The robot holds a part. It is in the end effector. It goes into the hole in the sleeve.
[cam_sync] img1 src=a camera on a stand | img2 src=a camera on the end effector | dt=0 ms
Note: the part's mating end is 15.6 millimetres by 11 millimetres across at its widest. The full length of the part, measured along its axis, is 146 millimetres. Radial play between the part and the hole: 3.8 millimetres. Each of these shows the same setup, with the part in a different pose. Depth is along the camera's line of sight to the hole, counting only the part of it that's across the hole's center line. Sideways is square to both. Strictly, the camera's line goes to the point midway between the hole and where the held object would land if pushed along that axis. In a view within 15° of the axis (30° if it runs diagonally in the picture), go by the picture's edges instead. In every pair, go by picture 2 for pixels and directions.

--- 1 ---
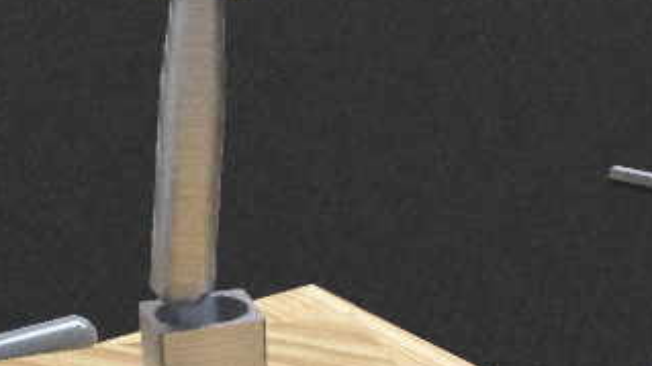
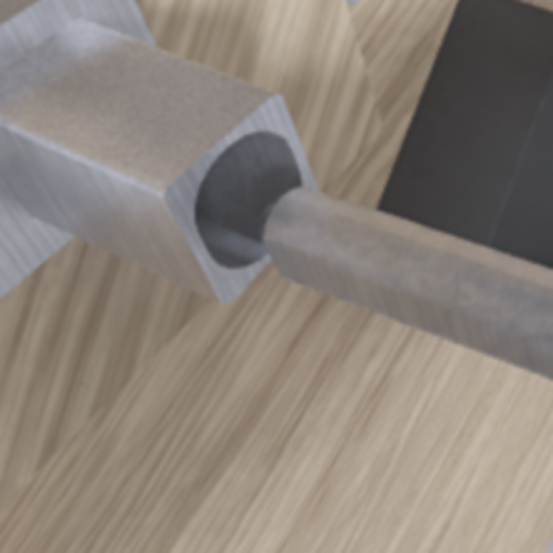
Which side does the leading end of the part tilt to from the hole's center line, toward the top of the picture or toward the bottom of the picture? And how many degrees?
3° down

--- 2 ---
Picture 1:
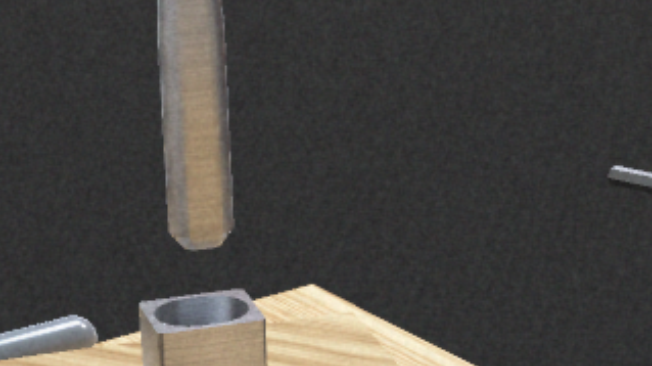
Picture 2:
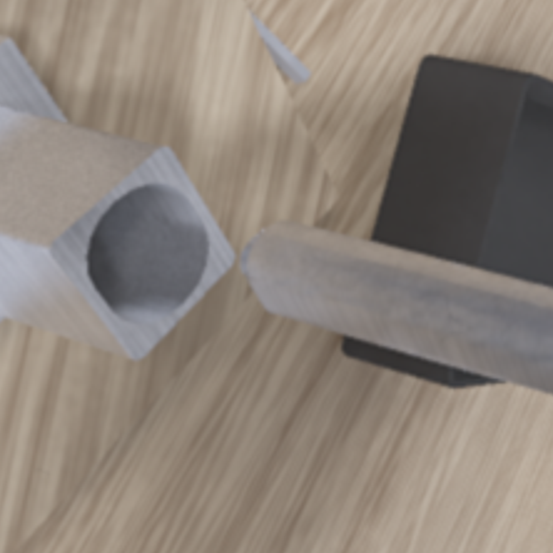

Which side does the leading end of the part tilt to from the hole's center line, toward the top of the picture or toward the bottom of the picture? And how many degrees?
0°

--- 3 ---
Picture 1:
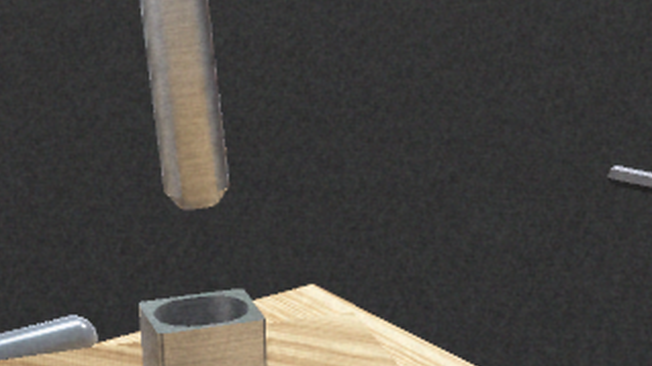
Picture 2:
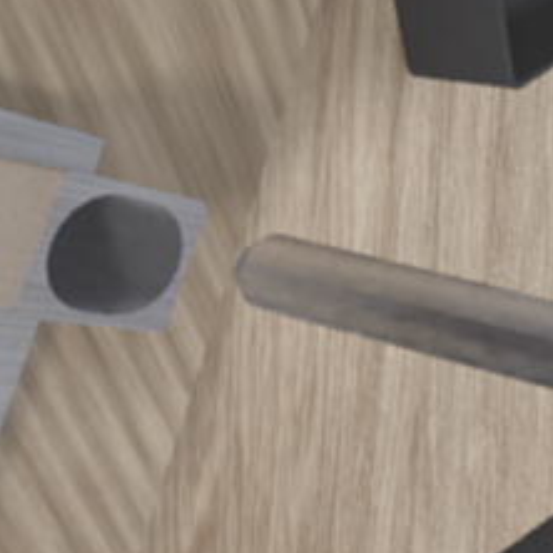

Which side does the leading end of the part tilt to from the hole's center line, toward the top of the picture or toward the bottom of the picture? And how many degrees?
2° up
